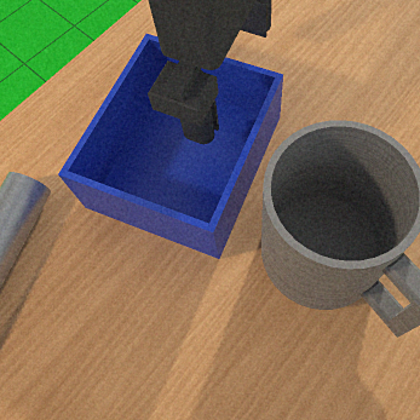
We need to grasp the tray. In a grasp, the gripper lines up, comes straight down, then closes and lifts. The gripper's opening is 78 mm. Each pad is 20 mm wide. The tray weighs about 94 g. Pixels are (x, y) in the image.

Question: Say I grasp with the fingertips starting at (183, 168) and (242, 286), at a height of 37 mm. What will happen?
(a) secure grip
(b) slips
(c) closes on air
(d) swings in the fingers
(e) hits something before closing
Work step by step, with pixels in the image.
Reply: Way in: clear.
The fingers overlap it by 12 mm from their tips.
Width at the pads: 15 mm
Once gripped, the pads press on it about 20° from head-on.
Weight: about 94 g
Center of mass: (183, 147), 65 mm horizontally from the middle of where it's gripped
The pads can hold that.
Answer: a
